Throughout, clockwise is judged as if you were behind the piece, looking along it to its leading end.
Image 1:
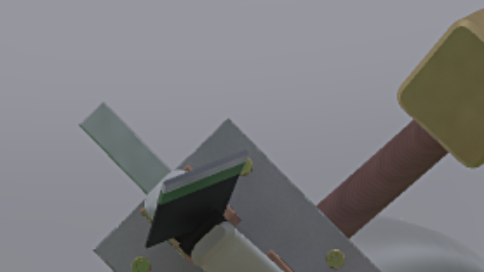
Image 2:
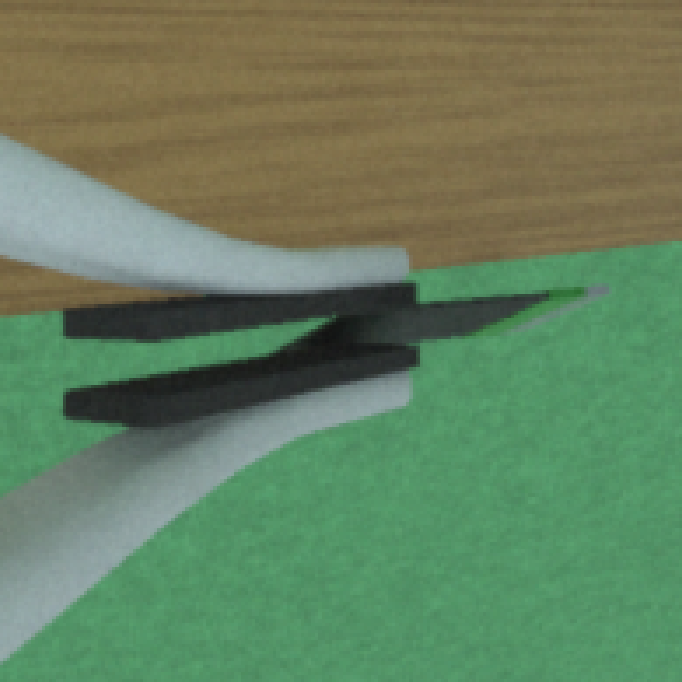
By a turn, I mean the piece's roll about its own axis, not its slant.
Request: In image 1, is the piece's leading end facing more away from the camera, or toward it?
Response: toward
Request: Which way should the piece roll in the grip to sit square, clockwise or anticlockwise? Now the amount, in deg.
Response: clockwise, 19°
